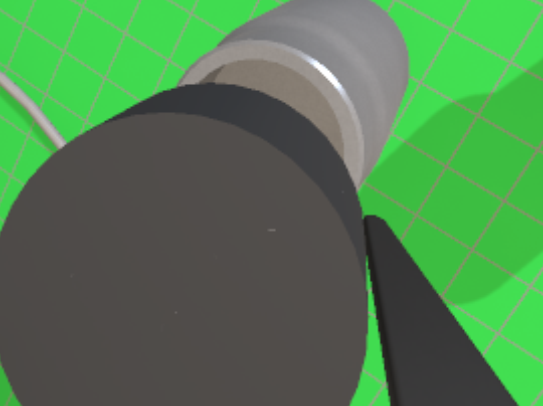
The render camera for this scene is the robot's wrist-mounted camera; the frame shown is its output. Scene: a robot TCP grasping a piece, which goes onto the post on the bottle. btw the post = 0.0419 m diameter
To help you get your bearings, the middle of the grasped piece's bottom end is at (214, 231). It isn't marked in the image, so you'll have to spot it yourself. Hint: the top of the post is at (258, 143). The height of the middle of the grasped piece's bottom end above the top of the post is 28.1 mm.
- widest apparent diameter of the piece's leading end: 305 px
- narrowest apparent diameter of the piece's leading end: 286 px
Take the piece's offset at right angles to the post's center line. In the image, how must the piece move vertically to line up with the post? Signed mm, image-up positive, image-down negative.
+4.4 mm
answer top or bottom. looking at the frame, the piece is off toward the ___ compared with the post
bottom
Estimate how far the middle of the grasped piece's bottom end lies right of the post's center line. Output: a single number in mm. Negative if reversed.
1.8
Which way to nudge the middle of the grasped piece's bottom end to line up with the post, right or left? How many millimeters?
left, 1.8 mm
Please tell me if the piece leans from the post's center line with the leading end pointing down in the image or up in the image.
down
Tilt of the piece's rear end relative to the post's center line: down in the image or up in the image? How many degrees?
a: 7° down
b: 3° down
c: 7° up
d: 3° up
c
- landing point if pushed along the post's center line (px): (267, 166)
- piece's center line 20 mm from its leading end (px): (181, 289)
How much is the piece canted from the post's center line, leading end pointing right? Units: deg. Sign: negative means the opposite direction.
-10
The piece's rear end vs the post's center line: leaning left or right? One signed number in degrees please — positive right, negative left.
10
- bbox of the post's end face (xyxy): [168, 45, 358, 240]
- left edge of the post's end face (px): (167, 132)
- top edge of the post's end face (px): (258, 44)
